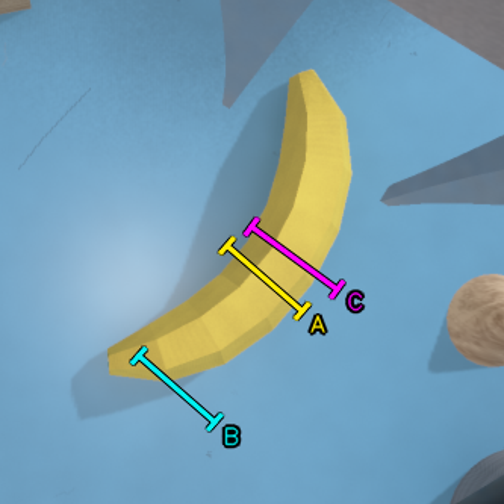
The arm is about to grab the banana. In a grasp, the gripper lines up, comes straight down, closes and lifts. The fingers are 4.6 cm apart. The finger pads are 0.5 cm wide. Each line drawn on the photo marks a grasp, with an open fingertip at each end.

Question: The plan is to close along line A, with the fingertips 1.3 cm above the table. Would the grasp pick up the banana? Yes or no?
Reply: Yes
